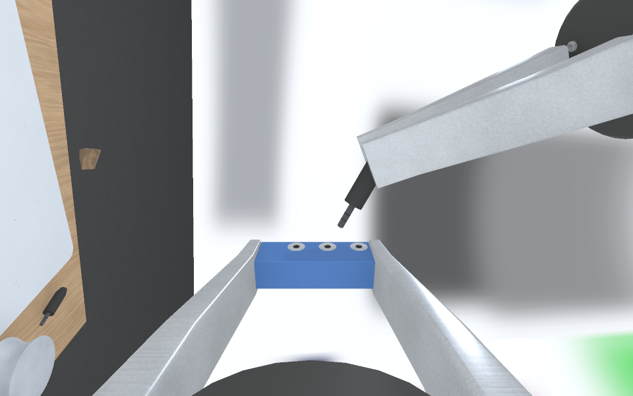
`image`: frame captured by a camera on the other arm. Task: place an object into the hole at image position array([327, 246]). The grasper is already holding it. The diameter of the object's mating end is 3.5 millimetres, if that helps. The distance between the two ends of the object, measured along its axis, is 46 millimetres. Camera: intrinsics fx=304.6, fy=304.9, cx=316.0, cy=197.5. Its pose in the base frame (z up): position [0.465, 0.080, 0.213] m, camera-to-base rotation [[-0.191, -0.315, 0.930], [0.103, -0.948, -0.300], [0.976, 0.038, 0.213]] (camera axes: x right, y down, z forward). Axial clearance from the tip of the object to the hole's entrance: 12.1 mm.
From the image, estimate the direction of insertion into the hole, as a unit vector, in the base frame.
[0.00, -0.99, 0.10]

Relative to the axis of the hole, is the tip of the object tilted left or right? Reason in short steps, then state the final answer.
Tip at x=339, y=226
30 mm back along its center line: x=368, y=178
If it were straight, that would be at x=341, y=172
The difference has a component of 27.9 px right
At about 1.96 px/mm, that's 27.9 / 1.96 = 14.2 mm
Its rear end leans asin(14.2 / 30) = 28° that way, so its tip points left
Final answer: Left

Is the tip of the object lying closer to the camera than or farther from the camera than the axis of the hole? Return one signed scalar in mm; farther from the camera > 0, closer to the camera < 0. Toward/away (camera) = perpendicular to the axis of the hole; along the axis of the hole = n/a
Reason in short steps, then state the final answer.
Tip at x=339, y=226, hole at x=327, y=246
Gap along the axis ≈ 12.1 mm
Pushed straight in, it lands at x=339, y=247
Its miss has a component of 0.1 px closer to the camera
Scale that way ≈ 0.86 px/mm
Offset = 0.1 / 0.86 = 0.1 mm
Final answer: -0.1

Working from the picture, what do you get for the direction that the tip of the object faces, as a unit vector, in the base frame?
[-0.02, -0.92, -0.40]

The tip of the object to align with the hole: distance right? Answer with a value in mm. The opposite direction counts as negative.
-6.4

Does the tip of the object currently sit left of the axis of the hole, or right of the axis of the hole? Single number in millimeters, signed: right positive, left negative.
+6.4

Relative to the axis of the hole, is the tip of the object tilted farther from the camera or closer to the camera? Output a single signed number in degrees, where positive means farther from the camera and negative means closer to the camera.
-9

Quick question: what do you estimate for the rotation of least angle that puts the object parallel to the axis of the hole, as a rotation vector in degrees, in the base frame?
[-30, 0, 1]

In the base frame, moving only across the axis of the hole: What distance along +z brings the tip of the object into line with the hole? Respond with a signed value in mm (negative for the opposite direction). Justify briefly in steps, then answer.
Move right ≈ -6.4 mm, along [-0.25, 0.10, 0.96]
Move farther from the camera ≈ 0.1 mm, along [0.97, 0.03, 0.25]
z: -6.4 × 0.96 + 0.1 × 0.25 = -6.1 mm
Final answer: -6.1

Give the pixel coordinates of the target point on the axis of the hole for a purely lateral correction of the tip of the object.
x=327, y=226
